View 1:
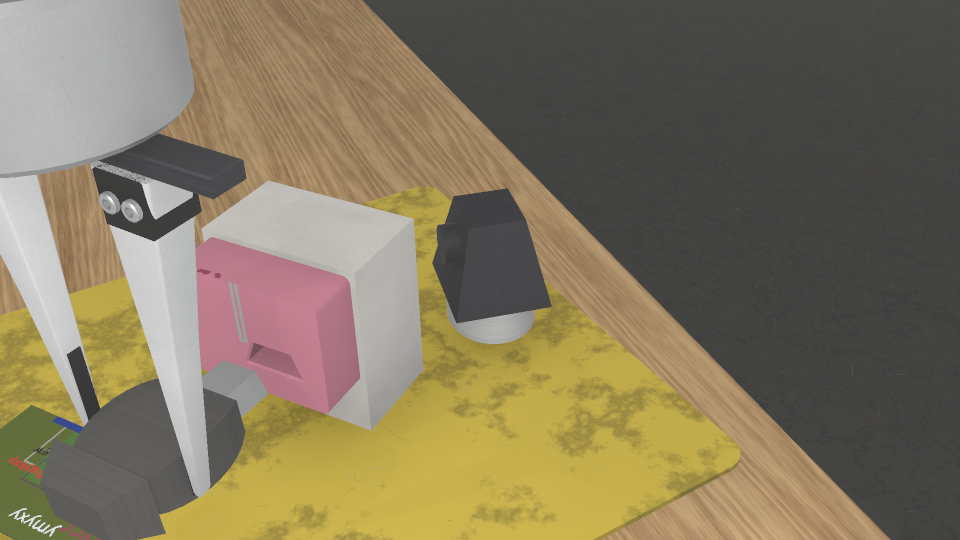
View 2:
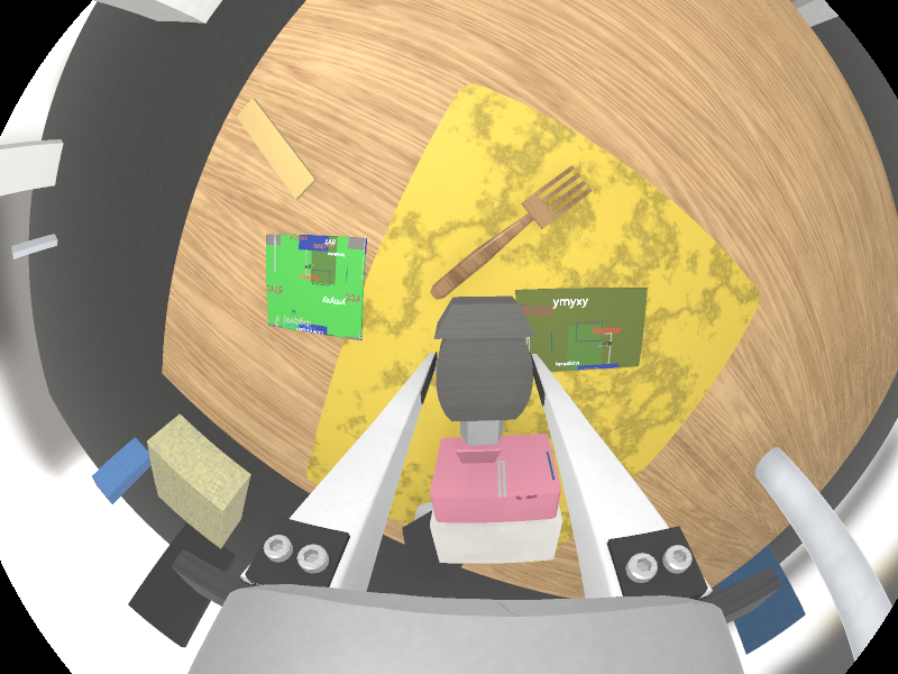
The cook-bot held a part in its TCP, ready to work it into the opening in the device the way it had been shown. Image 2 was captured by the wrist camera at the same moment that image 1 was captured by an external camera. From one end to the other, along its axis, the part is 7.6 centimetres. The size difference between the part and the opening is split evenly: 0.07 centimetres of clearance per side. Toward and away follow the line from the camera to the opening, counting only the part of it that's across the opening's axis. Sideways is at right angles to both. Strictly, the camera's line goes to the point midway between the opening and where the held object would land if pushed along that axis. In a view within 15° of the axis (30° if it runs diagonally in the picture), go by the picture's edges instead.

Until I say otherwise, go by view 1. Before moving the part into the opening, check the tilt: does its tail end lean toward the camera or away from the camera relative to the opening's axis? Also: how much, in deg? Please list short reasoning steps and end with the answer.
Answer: If it were straight, the part would be seen about 57° from end-on
It's seen about 60° from end-on
Its tail end leans 60 - 57 = 3° away from the camera, so its tip points toward the camera
So: Away, 3°
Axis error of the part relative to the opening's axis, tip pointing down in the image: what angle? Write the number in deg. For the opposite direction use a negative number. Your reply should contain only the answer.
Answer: 3
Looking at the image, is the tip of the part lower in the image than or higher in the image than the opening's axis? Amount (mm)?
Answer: Higher, 3.8 mm
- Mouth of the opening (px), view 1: [272, 360]
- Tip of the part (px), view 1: [242, 375]
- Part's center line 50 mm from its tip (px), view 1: [139, 460]
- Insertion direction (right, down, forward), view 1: [0.46, -0.51, 0.73]
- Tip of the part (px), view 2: [482, 440]
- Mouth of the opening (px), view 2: [478, 456]
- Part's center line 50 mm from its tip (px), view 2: [483, 355]
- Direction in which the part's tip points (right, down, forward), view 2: [0.02, 0.93, 0.37]
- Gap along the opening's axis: 13.9 mm
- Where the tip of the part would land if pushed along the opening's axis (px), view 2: [483, 458]
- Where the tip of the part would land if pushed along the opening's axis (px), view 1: [265, 353]
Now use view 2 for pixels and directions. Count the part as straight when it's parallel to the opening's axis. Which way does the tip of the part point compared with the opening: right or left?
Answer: Left
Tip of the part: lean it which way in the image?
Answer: Right
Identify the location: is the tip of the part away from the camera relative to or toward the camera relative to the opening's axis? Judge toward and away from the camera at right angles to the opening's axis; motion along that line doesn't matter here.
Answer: Toward
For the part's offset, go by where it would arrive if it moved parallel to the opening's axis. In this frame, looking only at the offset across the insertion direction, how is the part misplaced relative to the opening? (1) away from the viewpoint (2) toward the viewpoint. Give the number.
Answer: 2
